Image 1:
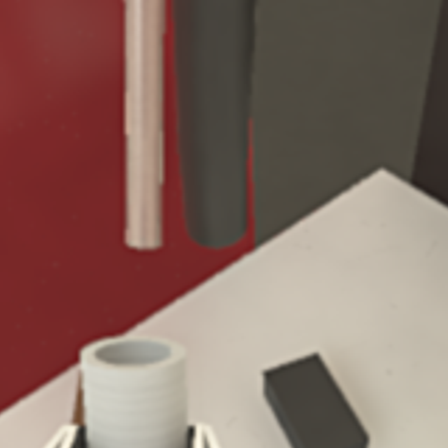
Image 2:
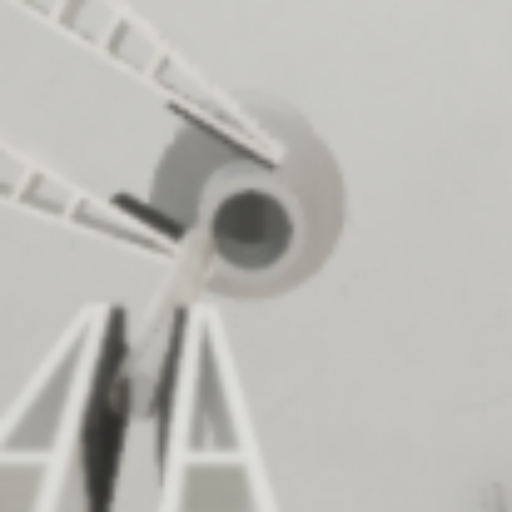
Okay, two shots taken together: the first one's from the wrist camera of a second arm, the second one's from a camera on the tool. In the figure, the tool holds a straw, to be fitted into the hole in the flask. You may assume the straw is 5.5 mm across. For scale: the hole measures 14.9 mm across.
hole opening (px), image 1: (133,352)
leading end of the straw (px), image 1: (144,243)
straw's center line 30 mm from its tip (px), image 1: (144,42)
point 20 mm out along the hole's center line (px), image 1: (128,246)
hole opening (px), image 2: (251,230)
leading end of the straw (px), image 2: (199,244)
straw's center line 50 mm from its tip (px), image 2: (169,316)
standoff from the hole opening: 22 mm
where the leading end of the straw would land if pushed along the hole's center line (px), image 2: (201,224)
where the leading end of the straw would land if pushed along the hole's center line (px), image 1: (149,367)

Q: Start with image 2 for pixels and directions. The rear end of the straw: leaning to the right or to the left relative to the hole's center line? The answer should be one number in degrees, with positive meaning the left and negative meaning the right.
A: +3

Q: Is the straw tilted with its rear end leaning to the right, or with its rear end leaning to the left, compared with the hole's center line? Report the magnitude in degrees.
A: left, 3°

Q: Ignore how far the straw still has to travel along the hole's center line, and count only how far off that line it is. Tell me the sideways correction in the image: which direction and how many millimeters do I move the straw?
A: Right, 9 mm

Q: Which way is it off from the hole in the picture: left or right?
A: Left

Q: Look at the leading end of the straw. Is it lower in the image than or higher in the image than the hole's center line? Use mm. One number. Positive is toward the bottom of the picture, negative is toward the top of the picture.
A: -1

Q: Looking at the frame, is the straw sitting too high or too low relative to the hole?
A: Too high

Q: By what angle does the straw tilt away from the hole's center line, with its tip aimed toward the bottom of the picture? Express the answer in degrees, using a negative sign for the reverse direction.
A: -1

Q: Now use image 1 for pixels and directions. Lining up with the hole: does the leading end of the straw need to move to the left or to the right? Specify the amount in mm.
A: left, 3 mm

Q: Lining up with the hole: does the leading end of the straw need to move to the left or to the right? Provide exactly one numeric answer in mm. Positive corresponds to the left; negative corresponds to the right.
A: +3
